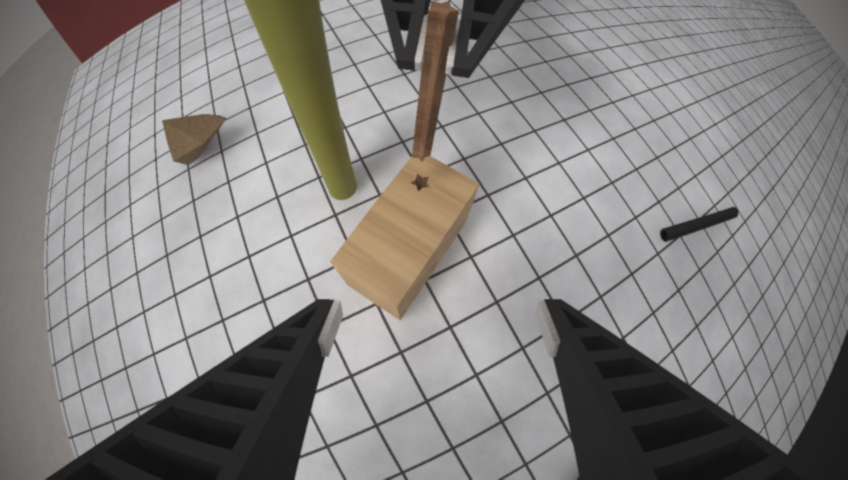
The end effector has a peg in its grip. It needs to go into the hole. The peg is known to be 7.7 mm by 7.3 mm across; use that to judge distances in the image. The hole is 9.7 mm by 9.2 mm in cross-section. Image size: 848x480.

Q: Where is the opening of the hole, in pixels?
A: (421, 182)

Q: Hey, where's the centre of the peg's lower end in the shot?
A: (420, 154)

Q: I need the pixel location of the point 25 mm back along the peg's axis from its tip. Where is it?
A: (426, 116)

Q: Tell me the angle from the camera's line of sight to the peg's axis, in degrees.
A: 32°

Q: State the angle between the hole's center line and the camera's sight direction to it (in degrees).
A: 30°

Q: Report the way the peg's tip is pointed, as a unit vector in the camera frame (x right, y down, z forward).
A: [-0.08, 0.31, 0.95]

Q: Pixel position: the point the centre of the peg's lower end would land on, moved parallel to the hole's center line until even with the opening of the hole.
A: (419, 182)

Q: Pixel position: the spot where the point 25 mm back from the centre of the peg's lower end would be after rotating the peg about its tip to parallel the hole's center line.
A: (422, 113)

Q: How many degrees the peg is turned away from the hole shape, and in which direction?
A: 24° counterclockwise

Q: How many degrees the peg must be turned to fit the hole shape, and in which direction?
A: 24° clockwise

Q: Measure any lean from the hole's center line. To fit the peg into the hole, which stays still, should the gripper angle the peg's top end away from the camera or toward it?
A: Angle the top end 2 degrees away from the camera.

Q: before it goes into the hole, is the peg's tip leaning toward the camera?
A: no

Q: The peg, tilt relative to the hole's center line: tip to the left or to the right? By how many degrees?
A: left, 3°

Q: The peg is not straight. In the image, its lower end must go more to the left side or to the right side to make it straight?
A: right

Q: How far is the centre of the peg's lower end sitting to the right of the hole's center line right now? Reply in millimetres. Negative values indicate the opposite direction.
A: -0.7

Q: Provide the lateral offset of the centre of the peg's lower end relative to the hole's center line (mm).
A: 0.7 mm
